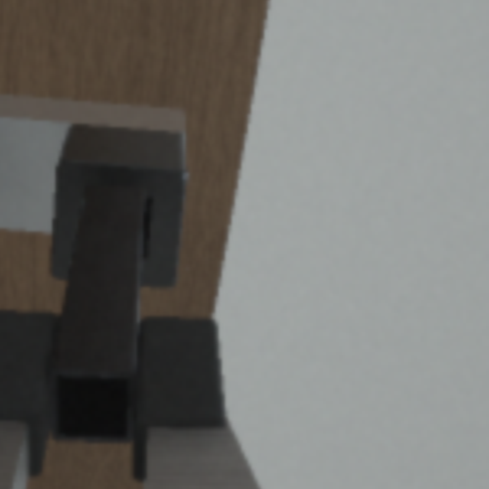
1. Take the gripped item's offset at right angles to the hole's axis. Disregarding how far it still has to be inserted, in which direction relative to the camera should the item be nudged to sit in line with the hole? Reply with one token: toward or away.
away
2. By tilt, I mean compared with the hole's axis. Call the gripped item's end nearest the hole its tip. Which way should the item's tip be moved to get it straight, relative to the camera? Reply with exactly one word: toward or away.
away
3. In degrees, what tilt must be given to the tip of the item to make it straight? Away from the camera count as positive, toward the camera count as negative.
+2.2°
